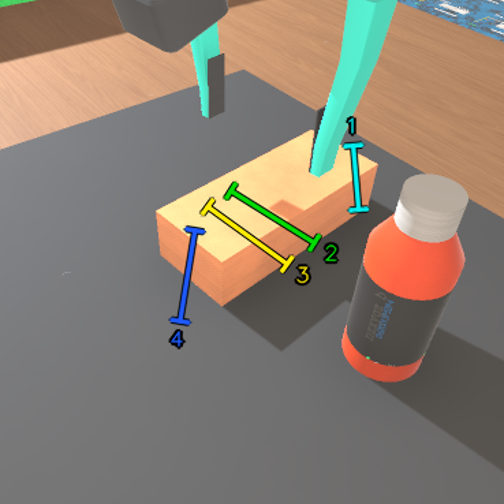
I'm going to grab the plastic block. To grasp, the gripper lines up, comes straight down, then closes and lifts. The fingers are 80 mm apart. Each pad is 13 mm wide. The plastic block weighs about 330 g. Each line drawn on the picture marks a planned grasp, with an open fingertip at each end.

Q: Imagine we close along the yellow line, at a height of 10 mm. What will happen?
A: It's held firmly, and lifts cleanly.
